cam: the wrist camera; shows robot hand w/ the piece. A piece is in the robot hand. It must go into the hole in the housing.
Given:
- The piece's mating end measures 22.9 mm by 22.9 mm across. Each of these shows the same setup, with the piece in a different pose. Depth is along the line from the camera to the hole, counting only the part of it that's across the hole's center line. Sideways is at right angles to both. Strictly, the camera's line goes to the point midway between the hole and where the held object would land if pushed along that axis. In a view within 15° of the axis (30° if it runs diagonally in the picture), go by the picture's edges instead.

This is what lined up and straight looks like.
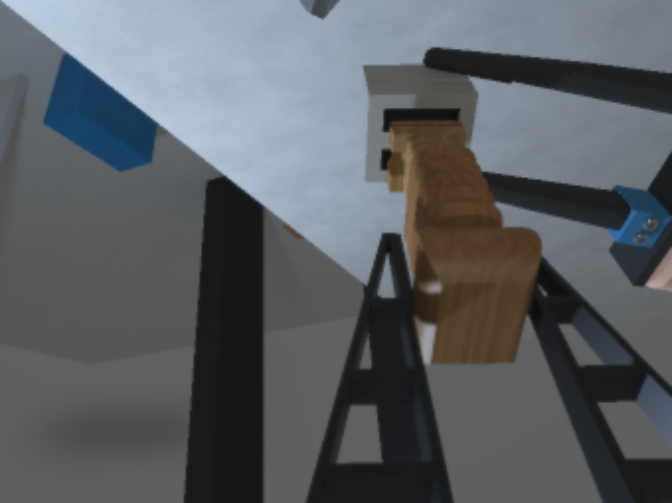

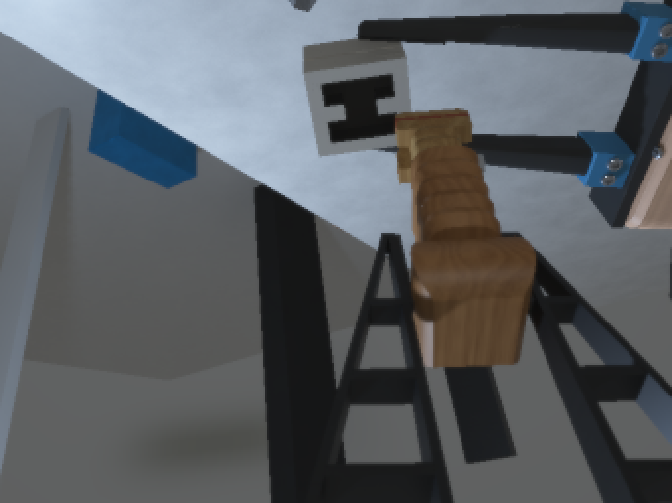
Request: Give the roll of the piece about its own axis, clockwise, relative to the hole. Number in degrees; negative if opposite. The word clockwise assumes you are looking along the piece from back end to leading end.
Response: 2
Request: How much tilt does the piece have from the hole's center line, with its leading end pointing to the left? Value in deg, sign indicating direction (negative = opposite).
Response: -4
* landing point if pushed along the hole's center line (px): (420,108)
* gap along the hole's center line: 16.0 mm

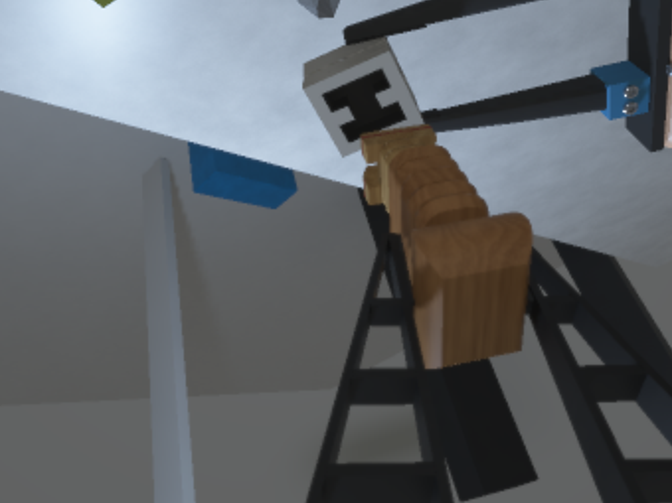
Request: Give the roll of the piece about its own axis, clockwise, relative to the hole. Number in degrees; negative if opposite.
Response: 22
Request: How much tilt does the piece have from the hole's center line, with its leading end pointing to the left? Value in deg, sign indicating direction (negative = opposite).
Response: 9
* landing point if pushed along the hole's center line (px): (381,106)
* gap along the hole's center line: 31.3 mm

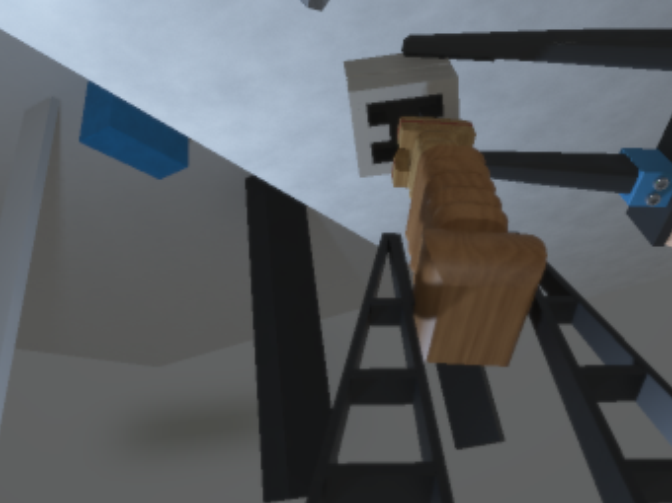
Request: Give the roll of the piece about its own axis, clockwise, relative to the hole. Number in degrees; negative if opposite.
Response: 11
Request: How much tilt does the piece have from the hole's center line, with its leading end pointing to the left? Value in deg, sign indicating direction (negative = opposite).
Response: -3
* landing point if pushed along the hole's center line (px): (425,135)
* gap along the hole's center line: 3.5 mm

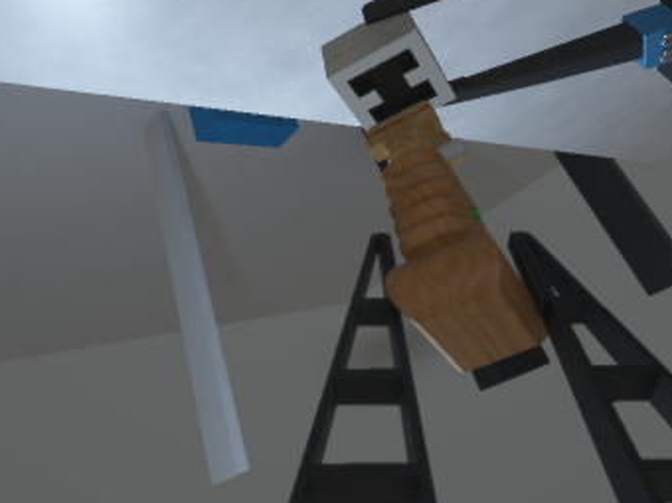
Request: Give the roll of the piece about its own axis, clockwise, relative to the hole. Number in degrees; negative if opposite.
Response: 0
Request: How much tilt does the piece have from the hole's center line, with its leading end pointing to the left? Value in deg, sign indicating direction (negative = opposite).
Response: 0
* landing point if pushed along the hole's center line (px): (394,89)
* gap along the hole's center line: 24.2 mm

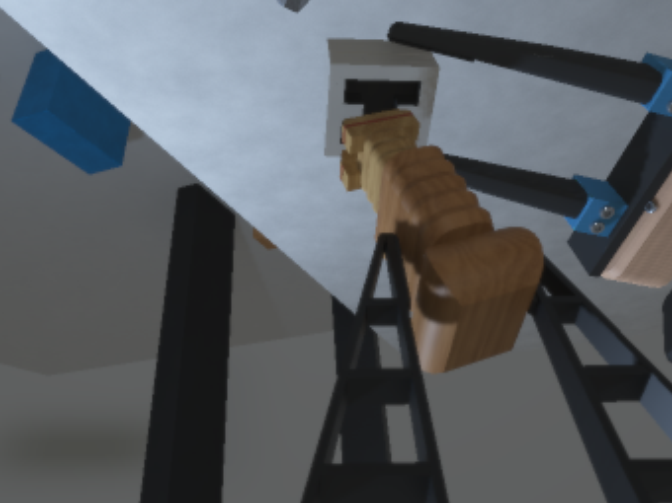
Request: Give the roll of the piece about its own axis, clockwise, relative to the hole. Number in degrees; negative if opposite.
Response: -3
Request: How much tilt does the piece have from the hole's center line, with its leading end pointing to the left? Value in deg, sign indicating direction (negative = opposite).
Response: 14
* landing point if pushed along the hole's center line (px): (366,124)
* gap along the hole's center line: 7.8 mm

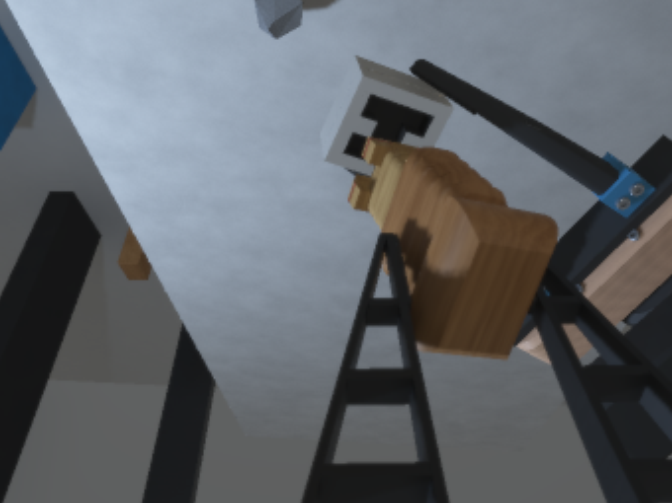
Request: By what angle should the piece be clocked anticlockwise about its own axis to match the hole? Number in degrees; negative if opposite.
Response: -4
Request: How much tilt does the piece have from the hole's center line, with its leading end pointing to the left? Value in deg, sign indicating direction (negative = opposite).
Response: 11
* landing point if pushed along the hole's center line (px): (377,149)
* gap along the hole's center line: 14.1 mm

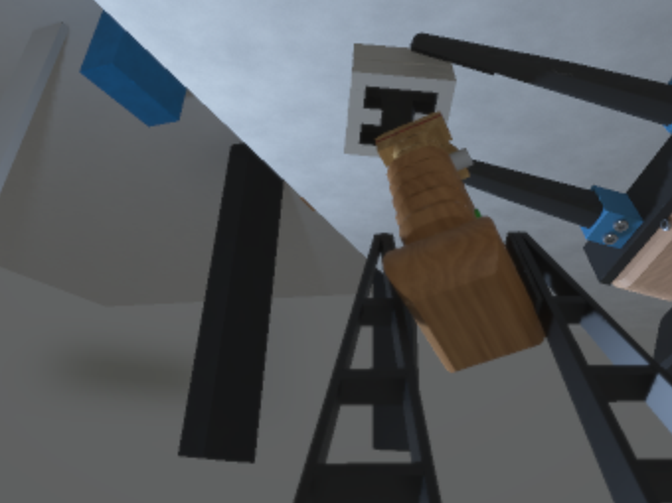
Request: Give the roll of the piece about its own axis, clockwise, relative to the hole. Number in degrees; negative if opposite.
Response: -30
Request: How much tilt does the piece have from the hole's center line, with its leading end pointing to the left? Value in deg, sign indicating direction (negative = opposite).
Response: 6
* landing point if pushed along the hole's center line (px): (415,120)
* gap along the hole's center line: 14.1 mm
